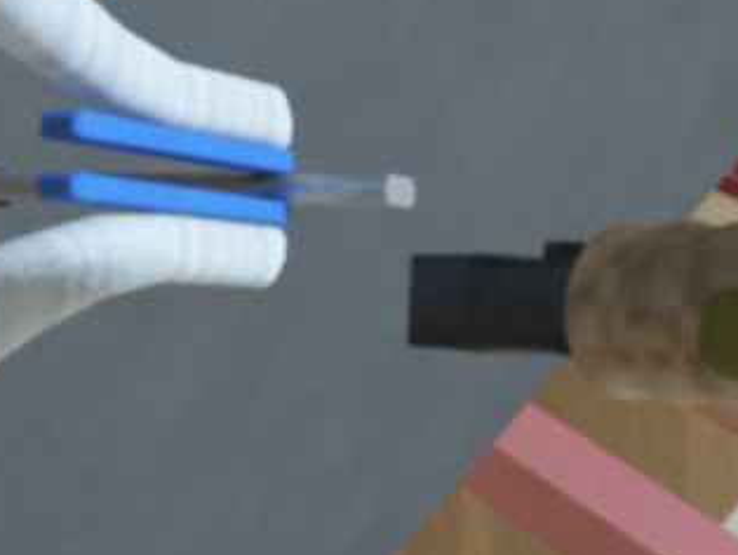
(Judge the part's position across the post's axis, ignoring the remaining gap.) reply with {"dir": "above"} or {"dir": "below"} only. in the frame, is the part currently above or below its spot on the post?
{"dir": "below"}
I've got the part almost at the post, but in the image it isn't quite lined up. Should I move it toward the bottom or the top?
top
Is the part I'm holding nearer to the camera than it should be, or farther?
It's farther than it should be.
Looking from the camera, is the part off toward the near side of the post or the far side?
Far side
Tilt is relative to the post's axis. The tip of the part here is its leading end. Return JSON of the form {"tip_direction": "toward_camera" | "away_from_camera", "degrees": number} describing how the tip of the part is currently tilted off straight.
{"tip_direction": "away_from_camera", "degrees": 19}
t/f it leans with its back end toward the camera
true
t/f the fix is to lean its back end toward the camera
false
